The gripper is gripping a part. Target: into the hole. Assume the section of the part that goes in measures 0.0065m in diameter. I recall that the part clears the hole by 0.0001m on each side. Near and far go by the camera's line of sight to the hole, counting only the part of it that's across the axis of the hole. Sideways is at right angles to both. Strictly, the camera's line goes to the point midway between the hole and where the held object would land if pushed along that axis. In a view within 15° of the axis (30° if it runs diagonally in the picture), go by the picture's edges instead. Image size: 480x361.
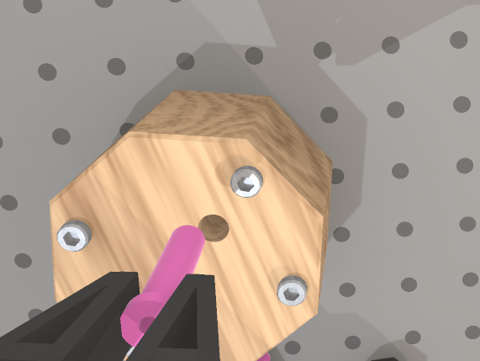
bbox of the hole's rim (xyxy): [198, 214, 228, 242]

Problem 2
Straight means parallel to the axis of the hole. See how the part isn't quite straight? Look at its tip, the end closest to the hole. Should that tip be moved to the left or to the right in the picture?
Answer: Right

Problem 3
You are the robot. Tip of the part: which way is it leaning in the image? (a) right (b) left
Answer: b

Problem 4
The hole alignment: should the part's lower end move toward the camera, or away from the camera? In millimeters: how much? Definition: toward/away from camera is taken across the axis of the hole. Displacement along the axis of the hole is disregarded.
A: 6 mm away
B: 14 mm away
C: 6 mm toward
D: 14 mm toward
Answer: A

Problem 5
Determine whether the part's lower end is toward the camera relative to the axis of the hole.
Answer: yes

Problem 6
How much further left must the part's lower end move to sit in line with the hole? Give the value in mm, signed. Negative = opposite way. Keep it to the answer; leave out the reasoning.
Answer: -3
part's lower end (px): (187, 240)
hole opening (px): (213, 228)
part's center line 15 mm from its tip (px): (164, 291)

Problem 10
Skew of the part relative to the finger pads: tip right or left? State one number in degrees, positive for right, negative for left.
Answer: -7

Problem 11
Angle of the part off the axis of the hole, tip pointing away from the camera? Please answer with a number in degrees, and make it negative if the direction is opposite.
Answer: 2

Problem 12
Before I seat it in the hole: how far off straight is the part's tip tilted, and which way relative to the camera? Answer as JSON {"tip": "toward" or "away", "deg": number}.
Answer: {"tip": "away", "deg": 2}
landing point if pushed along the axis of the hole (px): (209, 201)
